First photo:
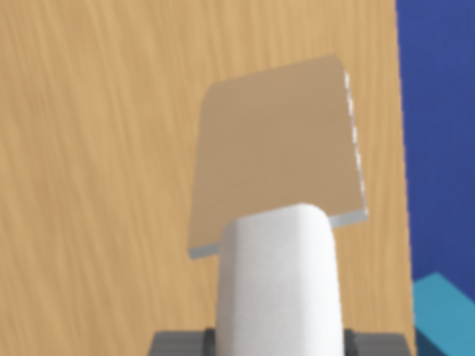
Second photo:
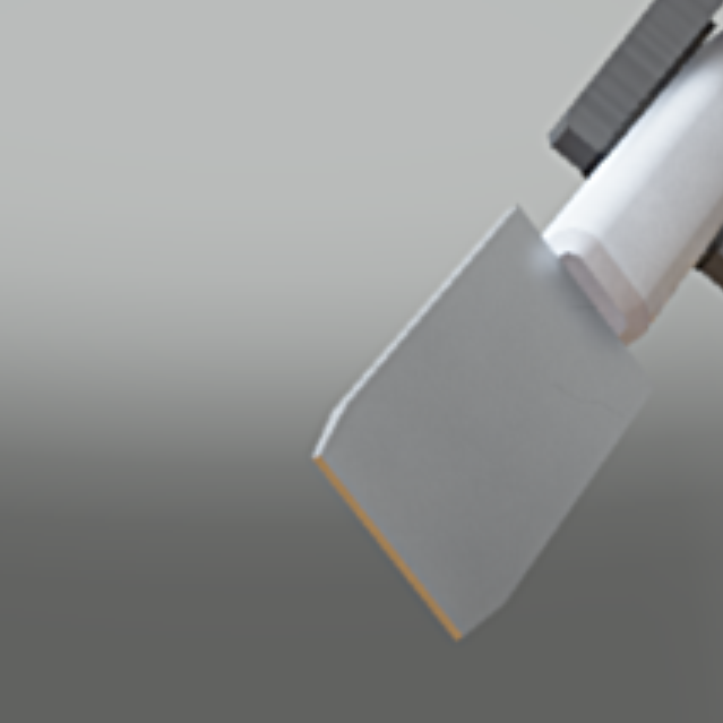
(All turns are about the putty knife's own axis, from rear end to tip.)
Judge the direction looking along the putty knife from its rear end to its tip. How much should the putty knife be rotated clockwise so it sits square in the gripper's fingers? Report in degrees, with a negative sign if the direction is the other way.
15.4
